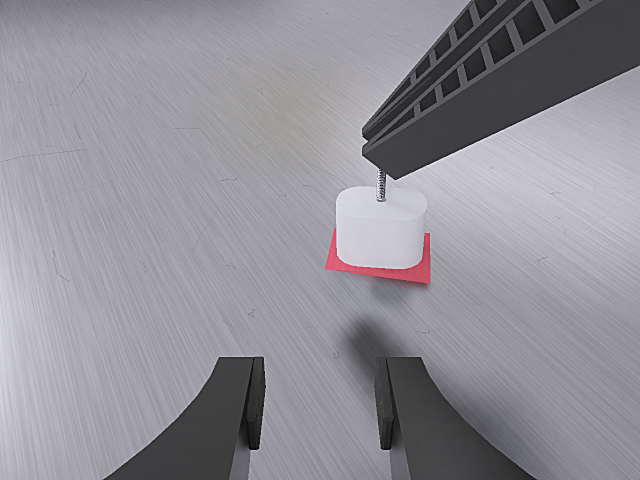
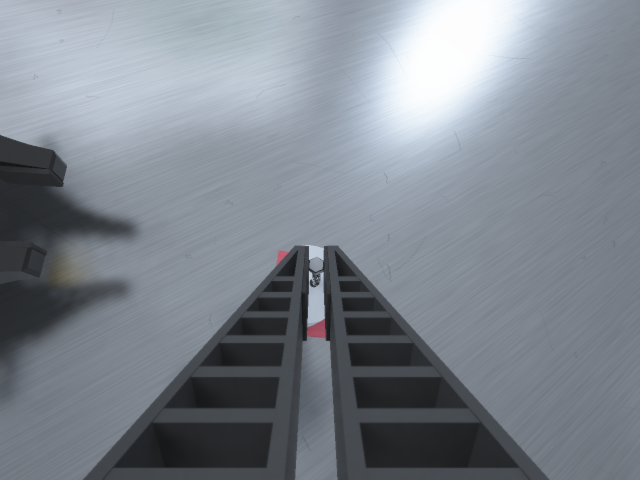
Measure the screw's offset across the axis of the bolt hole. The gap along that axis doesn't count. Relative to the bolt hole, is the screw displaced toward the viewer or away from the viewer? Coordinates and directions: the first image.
Away from the viewer
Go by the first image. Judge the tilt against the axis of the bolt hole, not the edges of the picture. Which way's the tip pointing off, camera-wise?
Away from the camera.
